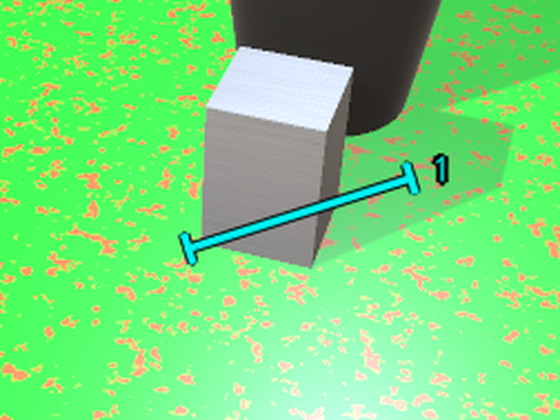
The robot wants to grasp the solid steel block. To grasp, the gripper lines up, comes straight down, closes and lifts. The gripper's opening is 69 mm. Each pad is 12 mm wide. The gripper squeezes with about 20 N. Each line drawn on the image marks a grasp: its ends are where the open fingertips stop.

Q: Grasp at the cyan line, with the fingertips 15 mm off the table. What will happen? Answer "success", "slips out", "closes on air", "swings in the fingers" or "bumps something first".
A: slips out
